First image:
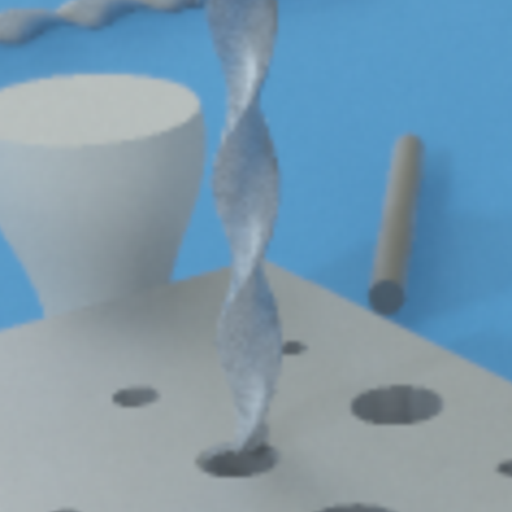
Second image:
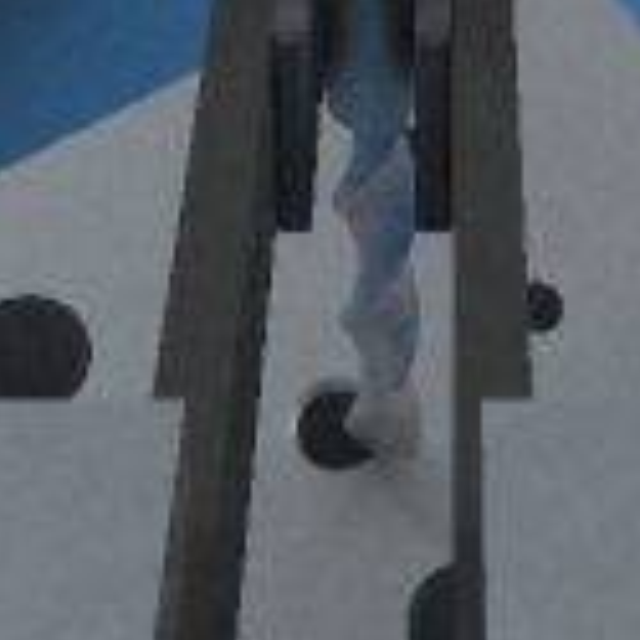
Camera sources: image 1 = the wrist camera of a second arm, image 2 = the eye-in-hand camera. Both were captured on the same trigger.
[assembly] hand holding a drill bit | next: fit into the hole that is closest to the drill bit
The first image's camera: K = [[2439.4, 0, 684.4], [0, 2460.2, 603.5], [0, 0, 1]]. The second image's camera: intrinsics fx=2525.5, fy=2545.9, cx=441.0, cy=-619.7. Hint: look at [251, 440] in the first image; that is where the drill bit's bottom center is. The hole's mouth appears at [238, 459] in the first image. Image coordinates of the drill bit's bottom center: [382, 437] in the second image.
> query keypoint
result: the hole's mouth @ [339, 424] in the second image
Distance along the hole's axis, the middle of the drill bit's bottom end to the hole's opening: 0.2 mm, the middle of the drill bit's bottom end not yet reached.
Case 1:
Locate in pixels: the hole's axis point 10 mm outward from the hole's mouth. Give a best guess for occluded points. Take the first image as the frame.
[229, 350]
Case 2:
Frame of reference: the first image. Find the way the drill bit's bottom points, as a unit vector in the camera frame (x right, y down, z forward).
[-0.07, 0.87, 0.48]
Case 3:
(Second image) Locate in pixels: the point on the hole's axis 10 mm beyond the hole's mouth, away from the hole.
[335, 343]
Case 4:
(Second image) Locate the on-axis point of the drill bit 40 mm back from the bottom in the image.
[371, 107]
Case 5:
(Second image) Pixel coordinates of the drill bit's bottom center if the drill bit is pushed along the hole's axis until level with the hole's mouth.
[382, 438]
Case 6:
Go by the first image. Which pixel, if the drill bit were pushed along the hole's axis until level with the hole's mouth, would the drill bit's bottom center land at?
[251, 442]
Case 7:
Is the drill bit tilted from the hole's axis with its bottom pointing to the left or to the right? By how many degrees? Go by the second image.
0 degrees
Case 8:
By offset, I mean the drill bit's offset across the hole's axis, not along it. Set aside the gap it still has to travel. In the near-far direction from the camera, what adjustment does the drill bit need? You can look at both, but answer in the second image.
Move it farther from the camera.
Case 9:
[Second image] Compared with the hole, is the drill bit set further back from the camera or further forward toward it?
Further forward
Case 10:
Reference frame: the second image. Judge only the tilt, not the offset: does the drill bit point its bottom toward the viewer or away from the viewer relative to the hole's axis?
Away
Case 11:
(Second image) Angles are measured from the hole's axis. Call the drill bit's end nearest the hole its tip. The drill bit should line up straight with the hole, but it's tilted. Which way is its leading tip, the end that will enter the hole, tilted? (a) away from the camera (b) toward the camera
a
